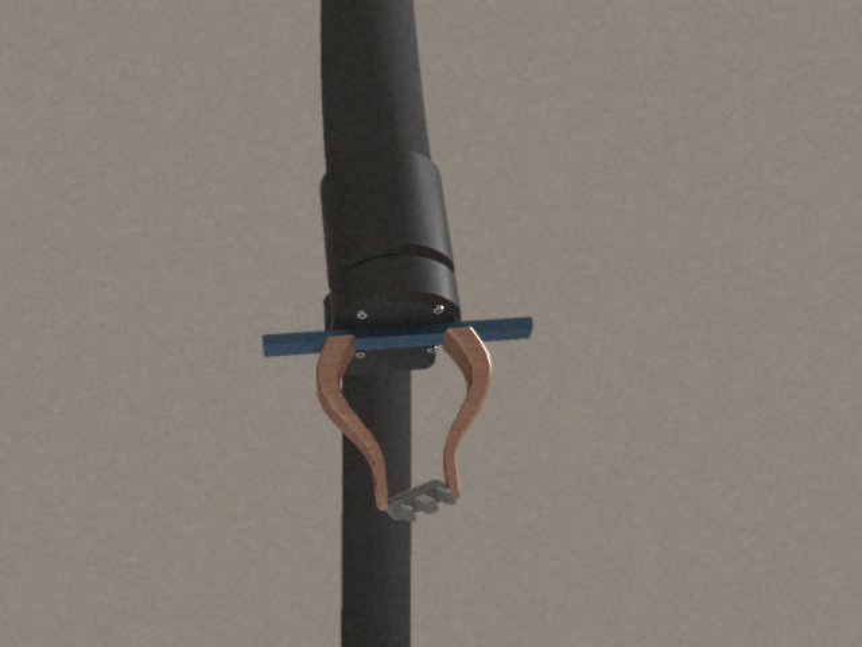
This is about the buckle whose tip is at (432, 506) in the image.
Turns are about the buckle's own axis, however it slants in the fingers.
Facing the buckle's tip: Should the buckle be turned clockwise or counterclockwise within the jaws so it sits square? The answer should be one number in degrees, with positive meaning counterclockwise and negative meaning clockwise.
-18
